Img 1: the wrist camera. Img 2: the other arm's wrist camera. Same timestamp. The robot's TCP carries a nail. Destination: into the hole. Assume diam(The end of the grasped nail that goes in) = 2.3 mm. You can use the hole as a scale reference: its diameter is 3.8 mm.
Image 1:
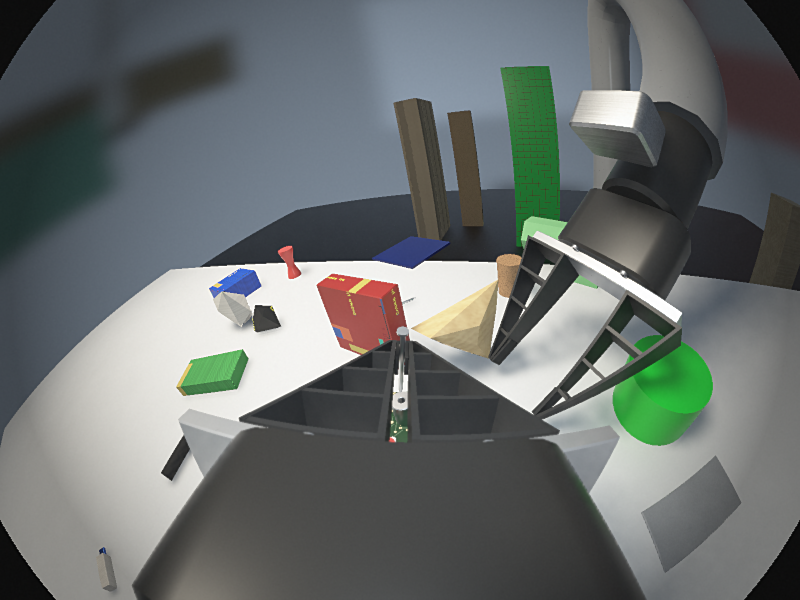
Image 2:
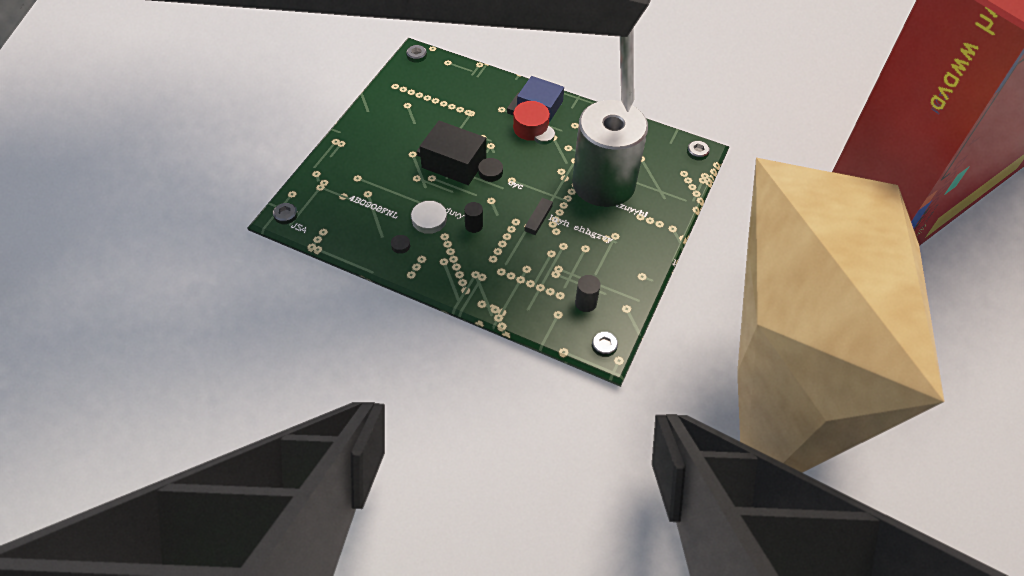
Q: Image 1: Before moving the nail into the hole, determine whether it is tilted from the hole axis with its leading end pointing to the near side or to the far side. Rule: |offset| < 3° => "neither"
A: far side

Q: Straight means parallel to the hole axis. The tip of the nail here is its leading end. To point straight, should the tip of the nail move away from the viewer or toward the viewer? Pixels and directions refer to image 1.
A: toward
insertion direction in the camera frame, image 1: [0.18, 0.83, 0.52]
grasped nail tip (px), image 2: x=627, y=111
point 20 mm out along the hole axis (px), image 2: x=628, y=35
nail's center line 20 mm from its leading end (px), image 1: x=401, y=369
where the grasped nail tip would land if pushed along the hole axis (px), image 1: x=401, y=396
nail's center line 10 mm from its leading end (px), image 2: x=627, y=76
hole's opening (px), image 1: x=401, y=400
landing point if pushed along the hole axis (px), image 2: x=625, y=126

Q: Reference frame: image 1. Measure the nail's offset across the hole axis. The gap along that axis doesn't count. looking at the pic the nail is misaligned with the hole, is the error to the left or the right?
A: to the right

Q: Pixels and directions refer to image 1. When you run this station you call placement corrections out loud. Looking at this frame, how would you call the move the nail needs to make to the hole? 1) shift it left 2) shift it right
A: 1
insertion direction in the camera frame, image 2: [-0.02, 0.57, 0.82]
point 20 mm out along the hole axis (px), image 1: x=394, y=375

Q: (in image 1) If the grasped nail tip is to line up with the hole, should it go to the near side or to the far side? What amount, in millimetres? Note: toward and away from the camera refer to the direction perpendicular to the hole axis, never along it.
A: near side, 2.2 mm

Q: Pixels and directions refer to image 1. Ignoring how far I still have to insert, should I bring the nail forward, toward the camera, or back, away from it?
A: I should bring it forward.
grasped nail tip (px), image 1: x=400, y=392
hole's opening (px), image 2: x=613, y=122

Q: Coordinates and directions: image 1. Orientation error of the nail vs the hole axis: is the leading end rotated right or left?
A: left

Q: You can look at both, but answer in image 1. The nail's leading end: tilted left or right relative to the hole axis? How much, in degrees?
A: left, 10°
